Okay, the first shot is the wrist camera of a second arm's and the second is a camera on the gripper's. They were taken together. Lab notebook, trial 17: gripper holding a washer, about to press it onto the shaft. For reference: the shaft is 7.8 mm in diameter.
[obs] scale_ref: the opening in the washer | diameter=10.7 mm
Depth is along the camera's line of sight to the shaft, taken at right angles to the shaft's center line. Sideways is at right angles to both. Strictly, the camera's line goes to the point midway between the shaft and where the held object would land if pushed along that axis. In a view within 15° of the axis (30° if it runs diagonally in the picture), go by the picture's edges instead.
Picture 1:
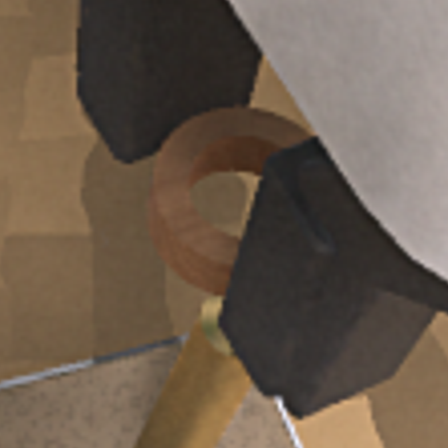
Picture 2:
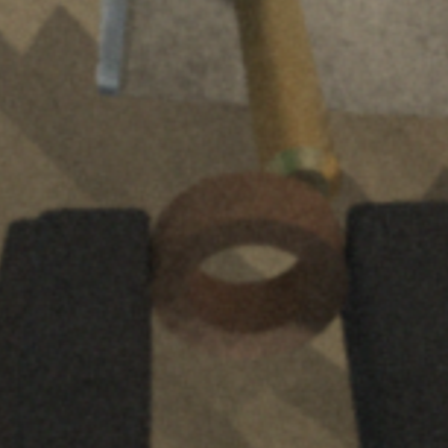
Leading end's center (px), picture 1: (237, 220)
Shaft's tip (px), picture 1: (244, 315)
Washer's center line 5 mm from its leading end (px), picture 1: (245, 191)
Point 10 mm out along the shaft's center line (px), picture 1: (273, 261)
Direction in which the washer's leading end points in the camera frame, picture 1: [-0.13, 0.38, 0.92]
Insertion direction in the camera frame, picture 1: [-0.24, 0.40, 0.88]
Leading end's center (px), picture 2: (246, 239)
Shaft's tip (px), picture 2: (303, 190)
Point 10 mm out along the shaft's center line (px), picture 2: (317, 260)
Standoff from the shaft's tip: 7.5 mm
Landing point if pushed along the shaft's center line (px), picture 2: (239, 188)
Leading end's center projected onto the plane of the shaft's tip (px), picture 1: (217, 262)
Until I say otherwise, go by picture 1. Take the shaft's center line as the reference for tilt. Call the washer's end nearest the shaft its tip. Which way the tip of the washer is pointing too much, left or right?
It points too much to the right.
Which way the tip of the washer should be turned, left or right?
It should be turned to the left.
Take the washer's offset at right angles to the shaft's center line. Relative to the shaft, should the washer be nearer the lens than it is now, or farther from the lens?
Nearer
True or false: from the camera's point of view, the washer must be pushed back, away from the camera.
False
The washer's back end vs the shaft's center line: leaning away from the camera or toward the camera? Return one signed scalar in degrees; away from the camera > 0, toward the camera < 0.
-4
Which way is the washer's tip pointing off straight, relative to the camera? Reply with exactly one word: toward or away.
away
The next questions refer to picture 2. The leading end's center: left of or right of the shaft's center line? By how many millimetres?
Left, 6.0 mm
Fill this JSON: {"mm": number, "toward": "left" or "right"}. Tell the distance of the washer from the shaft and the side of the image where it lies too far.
{"mm": 6.0, "toward": "left"}
